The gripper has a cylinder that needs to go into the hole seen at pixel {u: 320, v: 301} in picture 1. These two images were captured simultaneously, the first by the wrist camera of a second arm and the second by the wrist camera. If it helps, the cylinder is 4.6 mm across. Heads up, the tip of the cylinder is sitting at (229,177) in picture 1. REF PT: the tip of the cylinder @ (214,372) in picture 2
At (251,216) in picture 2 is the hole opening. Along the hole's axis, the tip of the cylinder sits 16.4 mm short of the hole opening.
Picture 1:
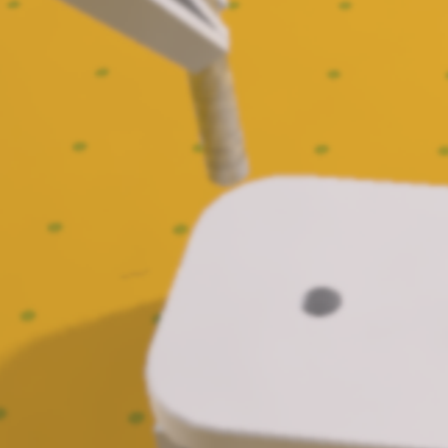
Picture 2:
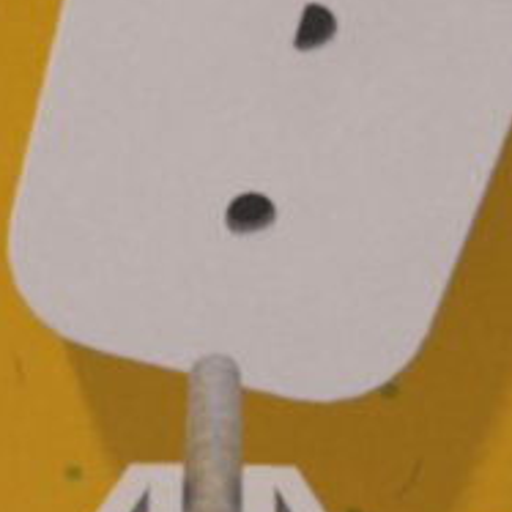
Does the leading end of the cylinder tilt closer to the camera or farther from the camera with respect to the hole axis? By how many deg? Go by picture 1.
Closer, 3°
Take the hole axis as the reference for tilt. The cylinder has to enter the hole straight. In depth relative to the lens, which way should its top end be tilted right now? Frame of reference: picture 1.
Toward the lens
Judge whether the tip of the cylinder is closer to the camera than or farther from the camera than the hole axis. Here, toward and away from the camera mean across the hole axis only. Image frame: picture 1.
Farther
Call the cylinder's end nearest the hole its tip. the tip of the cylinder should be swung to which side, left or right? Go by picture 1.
left
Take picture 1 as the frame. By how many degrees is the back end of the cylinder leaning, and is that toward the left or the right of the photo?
3°, toward the left.
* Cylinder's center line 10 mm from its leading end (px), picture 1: (214,103)
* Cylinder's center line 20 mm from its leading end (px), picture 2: (212,496)
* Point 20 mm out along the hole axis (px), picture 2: (267,297)
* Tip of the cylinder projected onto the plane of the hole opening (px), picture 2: (207,299)
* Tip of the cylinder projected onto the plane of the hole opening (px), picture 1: (243,285)
